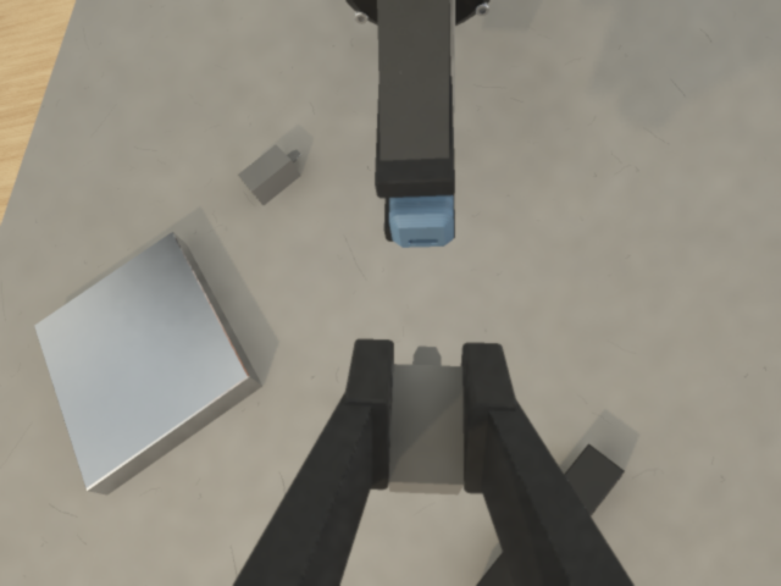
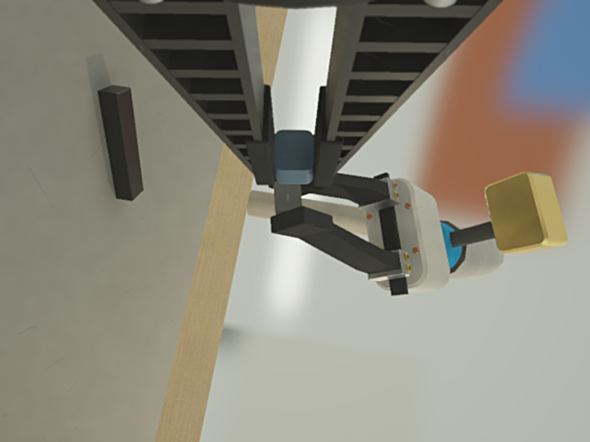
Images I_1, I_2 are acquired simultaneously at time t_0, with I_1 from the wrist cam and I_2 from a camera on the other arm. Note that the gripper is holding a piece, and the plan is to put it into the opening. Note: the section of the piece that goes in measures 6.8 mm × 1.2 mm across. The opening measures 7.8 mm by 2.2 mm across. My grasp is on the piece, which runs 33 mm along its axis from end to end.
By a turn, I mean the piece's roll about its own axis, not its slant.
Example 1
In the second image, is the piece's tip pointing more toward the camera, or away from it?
Toward

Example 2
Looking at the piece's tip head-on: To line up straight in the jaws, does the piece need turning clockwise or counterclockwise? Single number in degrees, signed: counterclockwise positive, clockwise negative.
0
